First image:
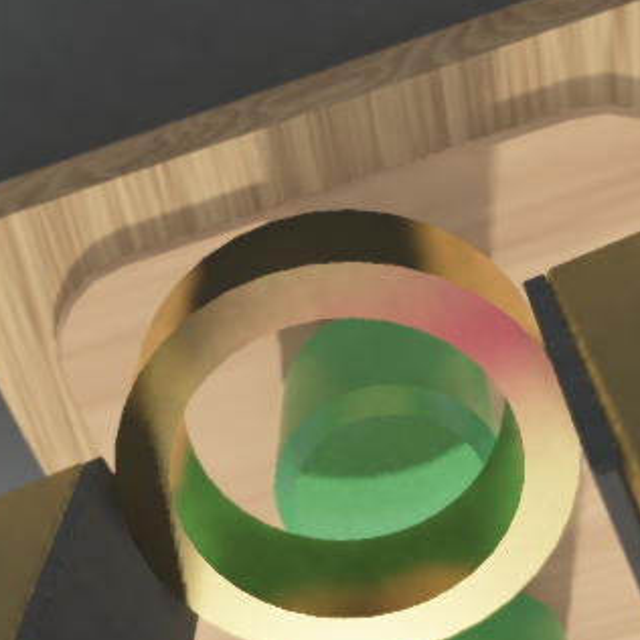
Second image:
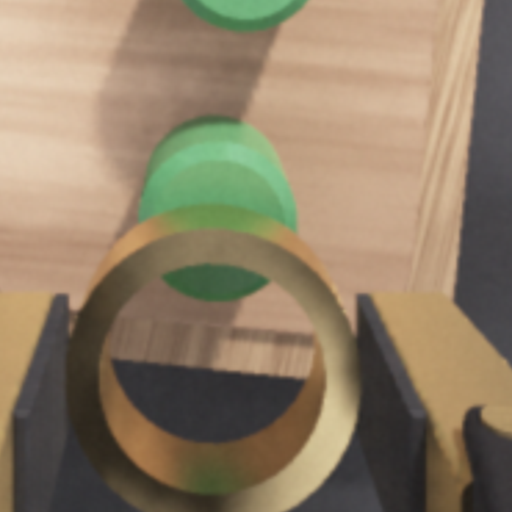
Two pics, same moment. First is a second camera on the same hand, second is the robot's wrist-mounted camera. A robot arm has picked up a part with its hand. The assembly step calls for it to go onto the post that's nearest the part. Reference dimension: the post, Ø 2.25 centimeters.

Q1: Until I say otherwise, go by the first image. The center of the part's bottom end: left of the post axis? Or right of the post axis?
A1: Left

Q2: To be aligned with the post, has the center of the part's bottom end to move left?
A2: No

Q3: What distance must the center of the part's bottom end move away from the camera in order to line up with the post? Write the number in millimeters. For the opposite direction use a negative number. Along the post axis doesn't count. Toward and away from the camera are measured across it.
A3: +13

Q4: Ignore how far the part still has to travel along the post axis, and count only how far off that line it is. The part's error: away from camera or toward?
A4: Toward the camera.

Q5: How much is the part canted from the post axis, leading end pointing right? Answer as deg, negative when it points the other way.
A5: -1
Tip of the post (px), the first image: [391, 500]
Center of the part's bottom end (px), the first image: [344, 409]
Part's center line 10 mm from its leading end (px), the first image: [347, 472]
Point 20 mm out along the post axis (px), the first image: [400, 639]
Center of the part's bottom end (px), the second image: [211, 338]
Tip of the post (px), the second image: [218, 226]
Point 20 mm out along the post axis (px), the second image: [224, 284]
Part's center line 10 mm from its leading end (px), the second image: [212, 374]
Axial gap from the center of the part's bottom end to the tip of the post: 5 mm
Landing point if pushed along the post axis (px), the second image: [210, 322]
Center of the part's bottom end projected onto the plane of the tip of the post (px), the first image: [344, 382]
